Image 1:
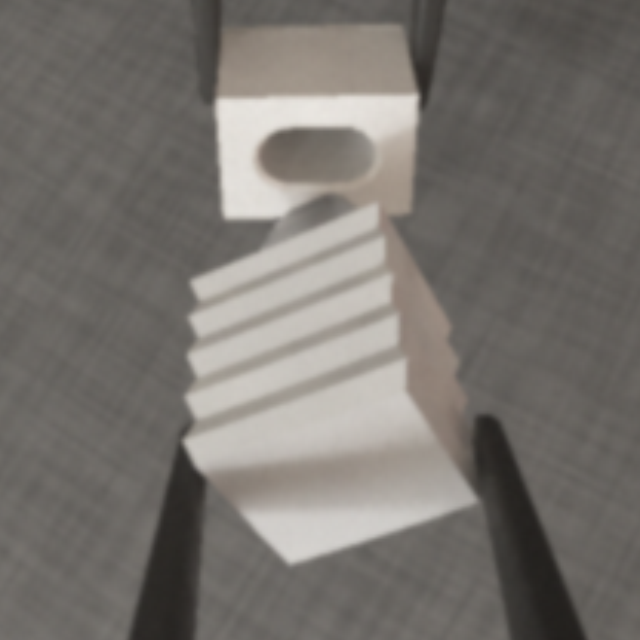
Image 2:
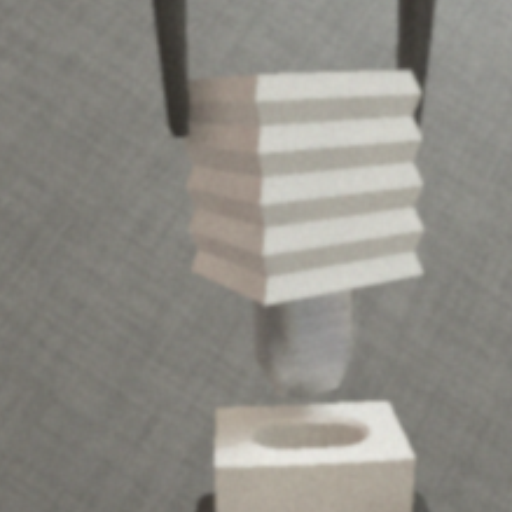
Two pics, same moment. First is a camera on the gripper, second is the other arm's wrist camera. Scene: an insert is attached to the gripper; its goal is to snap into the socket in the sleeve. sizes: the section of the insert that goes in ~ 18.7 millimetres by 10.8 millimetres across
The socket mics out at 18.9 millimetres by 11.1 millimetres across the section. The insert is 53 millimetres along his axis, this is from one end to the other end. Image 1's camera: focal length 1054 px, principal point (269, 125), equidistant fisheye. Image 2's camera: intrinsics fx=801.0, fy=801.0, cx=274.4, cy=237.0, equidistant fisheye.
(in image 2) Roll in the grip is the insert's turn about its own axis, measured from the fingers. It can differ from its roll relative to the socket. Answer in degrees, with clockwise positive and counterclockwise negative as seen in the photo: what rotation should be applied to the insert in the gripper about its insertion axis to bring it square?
+26°
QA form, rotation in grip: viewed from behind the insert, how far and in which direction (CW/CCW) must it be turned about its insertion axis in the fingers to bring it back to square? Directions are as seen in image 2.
26° CW
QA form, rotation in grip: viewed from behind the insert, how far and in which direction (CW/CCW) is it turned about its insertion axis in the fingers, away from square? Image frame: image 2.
26° CCW
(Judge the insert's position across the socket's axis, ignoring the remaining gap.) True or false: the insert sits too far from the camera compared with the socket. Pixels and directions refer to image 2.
True
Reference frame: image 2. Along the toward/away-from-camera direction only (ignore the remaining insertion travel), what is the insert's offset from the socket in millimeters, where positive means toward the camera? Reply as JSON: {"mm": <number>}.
{"mm": -7.8}
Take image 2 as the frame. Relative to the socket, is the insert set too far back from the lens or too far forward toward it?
Too far back from the lens, 7.8 mm.
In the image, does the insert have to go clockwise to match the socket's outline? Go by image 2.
Yes.
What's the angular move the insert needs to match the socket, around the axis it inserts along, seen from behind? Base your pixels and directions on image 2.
26 degrees clockwise
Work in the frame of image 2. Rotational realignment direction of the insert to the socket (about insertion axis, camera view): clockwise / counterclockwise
clockwise
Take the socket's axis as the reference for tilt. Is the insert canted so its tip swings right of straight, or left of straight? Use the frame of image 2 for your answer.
Right
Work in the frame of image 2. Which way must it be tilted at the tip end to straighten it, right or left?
left
